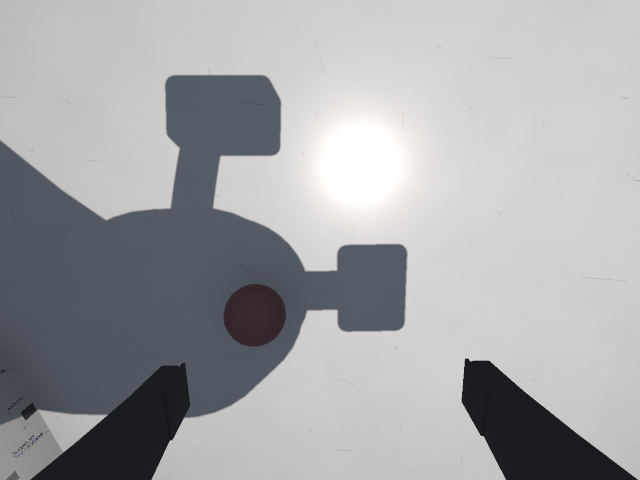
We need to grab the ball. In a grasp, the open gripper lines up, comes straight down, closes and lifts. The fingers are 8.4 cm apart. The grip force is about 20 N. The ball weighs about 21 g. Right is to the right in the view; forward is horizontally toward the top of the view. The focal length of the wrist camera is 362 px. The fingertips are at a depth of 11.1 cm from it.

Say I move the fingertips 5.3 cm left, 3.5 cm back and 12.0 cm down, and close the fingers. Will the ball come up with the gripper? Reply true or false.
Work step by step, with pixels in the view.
Open fingertips: [177, 317] and [306, 315]
Their height above the table: 2.4 cm
Way in: clear.
The fingers overlap it by 1.7 cm from their tips.
Width at the pads: 3.8 cm
Once gripped, the pads press on it about 10° from head-on.
Weight: about 21 g
Center of mass: [255, 314], 0.1 cm horizontally from the middle of where it's gripped
The pads can hold that.
Answer: true

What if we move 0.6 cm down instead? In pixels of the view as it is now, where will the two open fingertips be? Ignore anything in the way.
[194, 373] and [455, 369]

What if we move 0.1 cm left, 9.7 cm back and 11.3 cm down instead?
[258, 407] and [383, 405]

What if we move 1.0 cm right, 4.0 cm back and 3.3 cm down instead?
[247, 419] and [447, 416]

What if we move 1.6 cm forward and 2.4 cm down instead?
[208, 303] and [441, 299]

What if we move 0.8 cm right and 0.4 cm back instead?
[216, 395] and [489, 391]

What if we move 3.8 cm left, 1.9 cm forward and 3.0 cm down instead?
[109, 289] and [334, 285]

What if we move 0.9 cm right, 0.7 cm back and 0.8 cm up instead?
[210, 424] and [501, 419]
